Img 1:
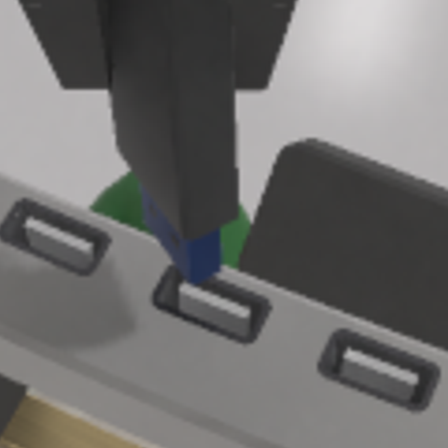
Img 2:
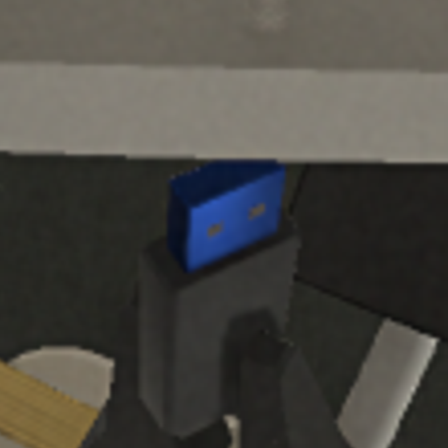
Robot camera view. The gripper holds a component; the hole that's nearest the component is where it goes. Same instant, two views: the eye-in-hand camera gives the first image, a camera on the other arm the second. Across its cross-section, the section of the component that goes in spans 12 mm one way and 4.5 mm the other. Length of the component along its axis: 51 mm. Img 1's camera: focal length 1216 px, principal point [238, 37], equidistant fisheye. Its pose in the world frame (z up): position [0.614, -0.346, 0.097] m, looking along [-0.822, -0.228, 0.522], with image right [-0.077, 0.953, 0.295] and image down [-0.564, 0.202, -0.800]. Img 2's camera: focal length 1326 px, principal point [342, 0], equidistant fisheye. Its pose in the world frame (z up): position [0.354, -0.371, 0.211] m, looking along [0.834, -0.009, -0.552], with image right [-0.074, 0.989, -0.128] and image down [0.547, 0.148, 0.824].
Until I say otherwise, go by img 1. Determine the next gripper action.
Tilt the component's back end 9° toward the camera, pivoting on its tip. Twist it 34° counterclockwise, as seen from its back end. Move the component 3.1 mm right and 3.7 mm toward the camera. Then push it straight in.
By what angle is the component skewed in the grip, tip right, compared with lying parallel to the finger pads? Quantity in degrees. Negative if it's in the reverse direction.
2
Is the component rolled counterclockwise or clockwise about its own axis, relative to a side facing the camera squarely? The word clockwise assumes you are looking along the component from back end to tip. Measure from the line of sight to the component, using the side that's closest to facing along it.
counterclockwise
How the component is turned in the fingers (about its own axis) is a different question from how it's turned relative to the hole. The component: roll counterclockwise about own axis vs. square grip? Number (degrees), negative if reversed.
31
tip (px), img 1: [183, 247]
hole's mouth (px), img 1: [211, 303]
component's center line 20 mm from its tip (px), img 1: [172, 136]
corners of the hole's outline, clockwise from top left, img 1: [174, 268], [265, 304], [248, 338], [156, 301]
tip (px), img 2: [228, 172]
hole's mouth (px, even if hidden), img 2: [270, 113]
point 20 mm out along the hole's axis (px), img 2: [272, 213]
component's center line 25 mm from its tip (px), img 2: [216, 303]
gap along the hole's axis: 8.5 mm
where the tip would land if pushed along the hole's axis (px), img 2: [225, 127]
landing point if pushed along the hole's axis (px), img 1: [185, 279]
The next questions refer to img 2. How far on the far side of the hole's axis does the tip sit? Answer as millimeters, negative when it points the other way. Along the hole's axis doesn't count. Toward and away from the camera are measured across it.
-1.4
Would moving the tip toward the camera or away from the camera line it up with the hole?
away
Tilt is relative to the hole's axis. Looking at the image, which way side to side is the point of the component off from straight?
Right
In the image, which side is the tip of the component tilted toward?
Right
